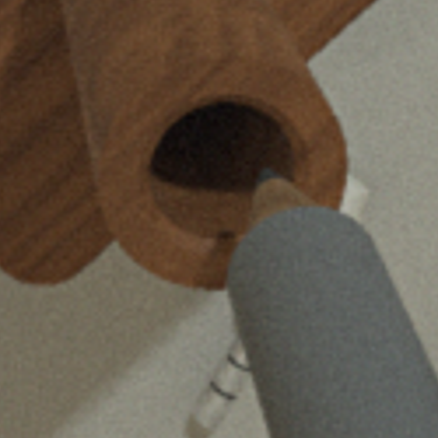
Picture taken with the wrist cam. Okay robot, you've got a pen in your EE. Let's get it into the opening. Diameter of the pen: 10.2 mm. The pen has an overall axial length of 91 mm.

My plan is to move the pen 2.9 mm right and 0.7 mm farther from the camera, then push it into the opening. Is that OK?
No. That move goes the wrong way. Shift the pen 2.9 mm left and 0.7 mm farther from the camera. Then slide it straight in.
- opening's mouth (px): (224, 176)
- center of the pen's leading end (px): (266, 174)
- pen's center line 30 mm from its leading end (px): (348, 394)
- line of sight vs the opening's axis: 24°
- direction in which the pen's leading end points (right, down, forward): [-0.29, -0.50, 0.82]
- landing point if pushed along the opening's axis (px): (257, 153)
